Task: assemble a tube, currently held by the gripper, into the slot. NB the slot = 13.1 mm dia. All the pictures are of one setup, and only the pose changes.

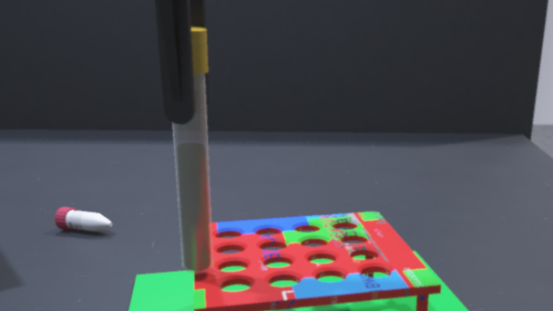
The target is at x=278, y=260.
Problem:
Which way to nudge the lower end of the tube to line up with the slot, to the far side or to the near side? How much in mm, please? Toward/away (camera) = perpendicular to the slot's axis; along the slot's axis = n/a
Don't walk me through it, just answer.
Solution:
9.1 mm to the far side

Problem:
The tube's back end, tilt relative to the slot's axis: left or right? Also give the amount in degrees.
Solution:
3° right

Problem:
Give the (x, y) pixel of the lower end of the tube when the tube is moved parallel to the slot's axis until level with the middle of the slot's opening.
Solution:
x=198, y=274

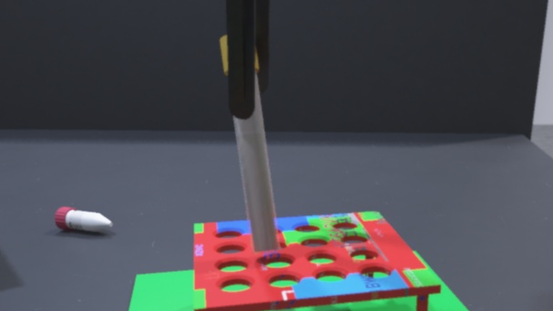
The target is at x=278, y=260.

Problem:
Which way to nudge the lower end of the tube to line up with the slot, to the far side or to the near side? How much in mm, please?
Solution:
0.7 mm to the near side

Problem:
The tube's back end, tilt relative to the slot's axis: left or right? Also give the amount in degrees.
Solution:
5° left

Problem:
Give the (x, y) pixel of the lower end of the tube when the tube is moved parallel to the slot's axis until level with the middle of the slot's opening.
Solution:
x=266, y=260

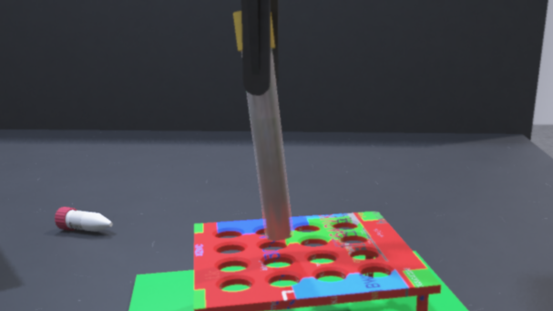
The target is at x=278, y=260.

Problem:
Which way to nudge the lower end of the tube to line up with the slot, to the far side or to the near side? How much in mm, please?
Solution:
4.5 mm to the near side

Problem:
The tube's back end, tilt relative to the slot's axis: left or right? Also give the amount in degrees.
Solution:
4° left

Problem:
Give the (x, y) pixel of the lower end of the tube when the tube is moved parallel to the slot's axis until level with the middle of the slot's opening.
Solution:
x=280, y=256

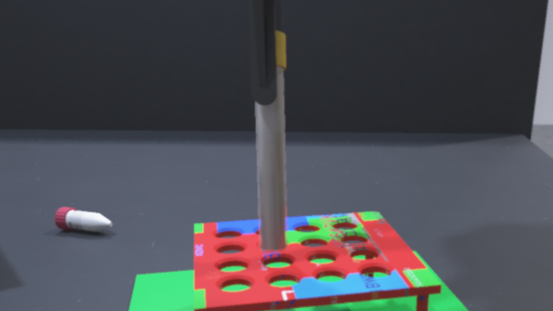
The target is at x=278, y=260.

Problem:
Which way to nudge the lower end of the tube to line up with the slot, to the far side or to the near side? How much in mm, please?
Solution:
0.4 mm to the near side

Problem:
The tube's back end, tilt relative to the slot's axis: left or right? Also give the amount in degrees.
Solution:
1° right

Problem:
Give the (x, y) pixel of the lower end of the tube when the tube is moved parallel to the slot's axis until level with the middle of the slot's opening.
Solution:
x=274, y=259

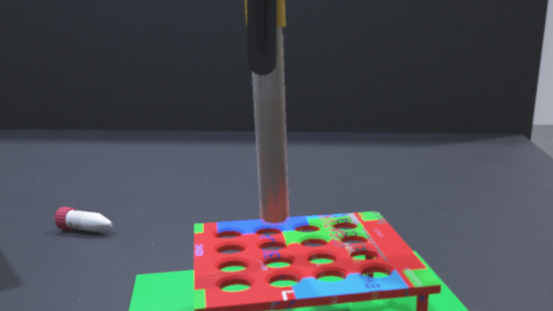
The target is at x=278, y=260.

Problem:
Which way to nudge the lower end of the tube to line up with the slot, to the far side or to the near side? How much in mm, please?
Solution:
2.6 mm to the near side

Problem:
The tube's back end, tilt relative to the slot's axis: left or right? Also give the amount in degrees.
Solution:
0°

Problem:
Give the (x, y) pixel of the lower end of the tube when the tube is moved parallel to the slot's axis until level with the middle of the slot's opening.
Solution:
x=276, y=257

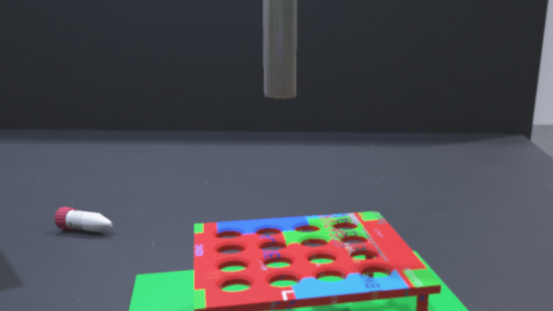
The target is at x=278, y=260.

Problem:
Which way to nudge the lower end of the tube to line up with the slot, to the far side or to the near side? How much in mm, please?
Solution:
1.4 mm to the far side

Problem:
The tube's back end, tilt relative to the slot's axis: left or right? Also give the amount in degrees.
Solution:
2° right

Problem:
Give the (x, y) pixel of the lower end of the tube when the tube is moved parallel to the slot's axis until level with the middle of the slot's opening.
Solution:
x=286, y=261

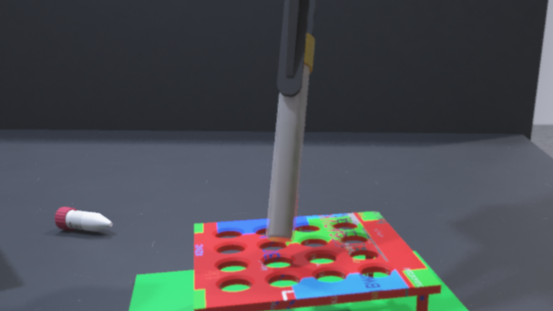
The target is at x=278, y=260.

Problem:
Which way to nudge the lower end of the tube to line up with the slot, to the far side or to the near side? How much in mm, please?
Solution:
1.9 mm to the far side

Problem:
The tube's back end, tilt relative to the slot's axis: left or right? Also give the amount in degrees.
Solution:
8° right

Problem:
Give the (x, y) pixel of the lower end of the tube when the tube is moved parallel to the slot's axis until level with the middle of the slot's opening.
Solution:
x=280, y=261

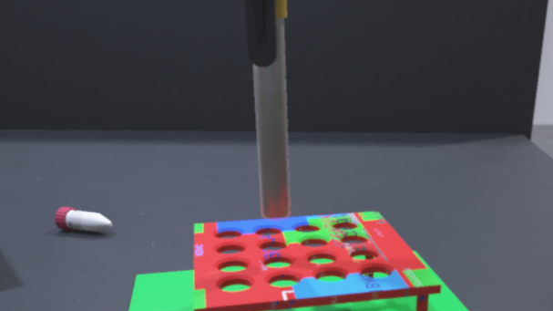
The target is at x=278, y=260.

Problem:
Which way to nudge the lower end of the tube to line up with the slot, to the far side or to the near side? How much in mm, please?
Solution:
0.0 mm

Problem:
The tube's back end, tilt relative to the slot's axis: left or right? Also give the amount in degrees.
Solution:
0°

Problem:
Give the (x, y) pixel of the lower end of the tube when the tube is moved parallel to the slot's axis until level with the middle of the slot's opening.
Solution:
x=278, y=260
